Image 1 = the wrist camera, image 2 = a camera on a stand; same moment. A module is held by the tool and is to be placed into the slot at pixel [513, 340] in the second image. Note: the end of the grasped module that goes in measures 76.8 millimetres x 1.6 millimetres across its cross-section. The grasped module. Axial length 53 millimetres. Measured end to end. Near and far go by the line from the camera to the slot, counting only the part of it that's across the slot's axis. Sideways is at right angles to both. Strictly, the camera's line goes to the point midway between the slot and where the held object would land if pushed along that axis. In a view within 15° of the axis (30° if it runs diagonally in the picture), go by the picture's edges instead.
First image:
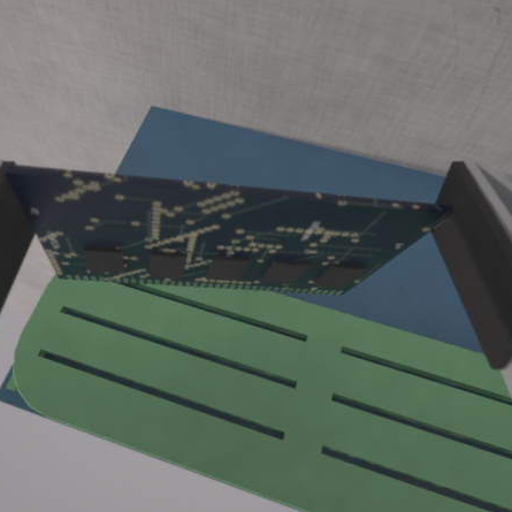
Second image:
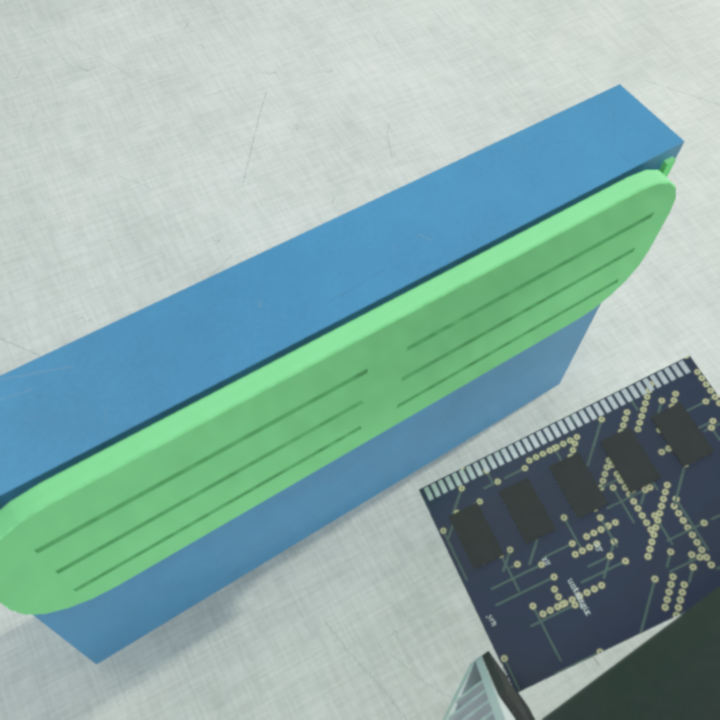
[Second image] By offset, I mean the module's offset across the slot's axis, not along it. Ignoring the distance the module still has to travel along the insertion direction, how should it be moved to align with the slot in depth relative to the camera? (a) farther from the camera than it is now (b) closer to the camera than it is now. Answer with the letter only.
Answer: a
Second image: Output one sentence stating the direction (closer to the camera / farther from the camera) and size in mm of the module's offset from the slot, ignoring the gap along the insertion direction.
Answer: The module is 5.0 mm closer to the camera.
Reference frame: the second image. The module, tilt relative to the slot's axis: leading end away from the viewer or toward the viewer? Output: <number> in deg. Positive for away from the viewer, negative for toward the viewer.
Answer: 5
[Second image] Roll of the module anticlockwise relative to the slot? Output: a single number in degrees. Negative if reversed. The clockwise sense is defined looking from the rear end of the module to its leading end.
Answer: 17
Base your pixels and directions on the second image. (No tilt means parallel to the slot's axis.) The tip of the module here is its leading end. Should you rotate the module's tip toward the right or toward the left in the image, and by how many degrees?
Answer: Toward the left, 9°
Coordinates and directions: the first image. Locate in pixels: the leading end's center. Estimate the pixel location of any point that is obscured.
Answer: [207, 284]
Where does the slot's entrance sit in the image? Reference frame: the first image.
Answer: [190, 302]
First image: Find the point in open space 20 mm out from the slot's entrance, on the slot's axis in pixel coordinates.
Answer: [184, 279]
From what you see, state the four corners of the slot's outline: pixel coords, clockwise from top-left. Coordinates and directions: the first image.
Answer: [86, 267], [304, 334], [302, 341], [83, 273]
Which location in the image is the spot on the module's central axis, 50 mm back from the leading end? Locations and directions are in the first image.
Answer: [243, 198]
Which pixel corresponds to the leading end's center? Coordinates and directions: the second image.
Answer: [553, 423]
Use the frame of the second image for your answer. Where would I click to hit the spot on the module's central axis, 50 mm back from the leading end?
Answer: [660, 607]
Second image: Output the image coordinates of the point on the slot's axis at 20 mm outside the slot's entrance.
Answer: [560, 395]
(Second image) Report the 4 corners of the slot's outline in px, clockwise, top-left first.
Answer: [400, 402], [616, 279], [614, 284], [400, 406]
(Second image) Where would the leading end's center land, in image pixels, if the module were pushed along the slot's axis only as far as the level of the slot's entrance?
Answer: [491, 350]
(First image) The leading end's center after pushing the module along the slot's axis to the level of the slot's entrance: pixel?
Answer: [211, 313]
